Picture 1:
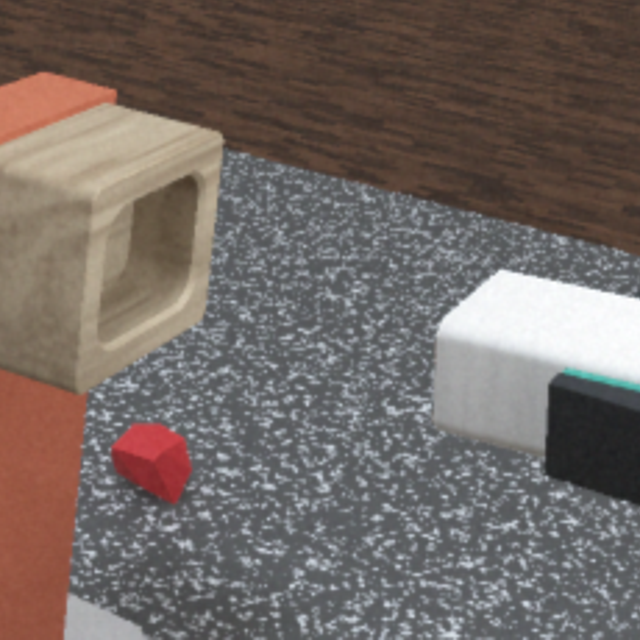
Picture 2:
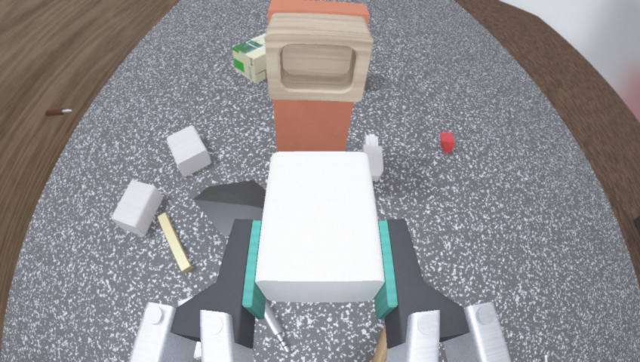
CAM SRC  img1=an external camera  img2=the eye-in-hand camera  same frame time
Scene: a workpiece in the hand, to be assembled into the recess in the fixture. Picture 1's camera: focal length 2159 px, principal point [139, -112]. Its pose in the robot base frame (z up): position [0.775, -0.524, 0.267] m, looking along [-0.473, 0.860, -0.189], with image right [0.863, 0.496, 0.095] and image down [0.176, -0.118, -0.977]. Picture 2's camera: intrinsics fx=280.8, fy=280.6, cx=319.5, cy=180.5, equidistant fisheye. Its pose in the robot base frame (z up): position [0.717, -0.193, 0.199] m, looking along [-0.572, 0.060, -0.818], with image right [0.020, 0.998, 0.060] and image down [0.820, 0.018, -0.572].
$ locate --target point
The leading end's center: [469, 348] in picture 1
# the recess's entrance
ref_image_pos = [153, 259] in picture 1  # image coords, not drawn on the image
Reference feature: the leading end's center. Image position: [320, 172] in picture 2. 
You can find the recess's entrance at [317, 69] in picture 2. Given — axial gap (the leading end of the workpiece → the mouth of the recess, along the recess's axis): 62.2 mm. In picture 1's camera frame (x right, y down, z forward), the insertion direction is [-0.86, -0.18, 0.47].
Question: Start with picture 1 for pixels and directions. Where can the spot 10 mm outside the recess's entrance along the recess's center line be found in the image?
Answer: [201, 273]

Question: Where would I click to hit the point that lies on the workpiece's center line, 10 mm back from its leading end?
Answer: [524, 361]

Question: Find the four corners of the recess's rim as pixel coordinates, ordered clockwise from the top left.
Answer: [111, 216], [206, 169], [192, 297], [97, 354]

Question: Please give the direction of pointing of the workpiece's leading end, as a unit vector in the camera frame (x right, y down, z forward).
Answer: [-0.86, -0.11, 0.50]

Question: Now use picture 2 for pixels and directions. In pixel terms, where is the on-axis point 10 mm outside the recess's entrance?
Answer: [317, 81]

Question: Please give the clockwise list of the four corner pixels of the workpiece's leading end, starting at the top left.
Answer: [269, 151], [370, 151], [362, 191], [277, 191]

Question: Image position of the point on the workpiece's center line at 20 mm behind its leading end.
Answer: [320, 226]

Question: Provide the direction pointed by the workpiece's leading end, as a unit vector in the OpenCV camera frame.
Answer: [0.00, -0.78, 0.63]

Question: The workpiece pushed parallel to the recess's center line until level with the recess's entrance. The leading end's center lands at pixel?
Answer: [317, 68]

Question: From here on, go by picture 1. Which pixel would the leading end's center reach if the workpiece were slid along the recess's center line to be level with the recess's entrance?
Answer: [154, 255]

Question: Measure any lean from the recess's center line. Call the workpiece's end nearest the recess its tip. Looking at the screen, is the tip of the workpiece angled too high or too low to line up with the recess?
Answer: Too low

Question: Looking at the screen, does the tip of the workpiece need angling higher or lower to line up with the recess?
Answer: Higher

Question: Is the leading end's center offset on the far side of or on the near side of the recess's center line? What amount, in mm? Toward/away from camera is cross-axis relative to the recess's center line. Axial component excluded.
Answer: 0.4 mm to the near side

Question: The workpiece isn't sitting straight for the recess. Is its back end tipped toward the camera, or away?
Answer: Toward

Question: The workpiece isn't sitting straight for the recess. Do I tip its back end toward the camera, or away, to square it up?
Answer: Away

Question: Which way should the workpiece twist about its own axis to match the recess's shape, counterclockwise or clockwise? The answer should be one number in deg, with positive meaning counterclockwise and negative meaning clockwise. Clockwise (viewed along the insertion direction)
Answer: -3

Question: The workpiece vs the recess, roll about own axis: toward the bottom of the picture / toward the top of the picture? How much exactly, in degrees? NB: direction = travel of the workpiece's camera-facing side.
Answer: 3° down

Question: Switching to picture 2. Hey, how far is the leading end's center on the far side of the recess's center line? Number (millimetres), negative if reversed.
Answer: -0.8
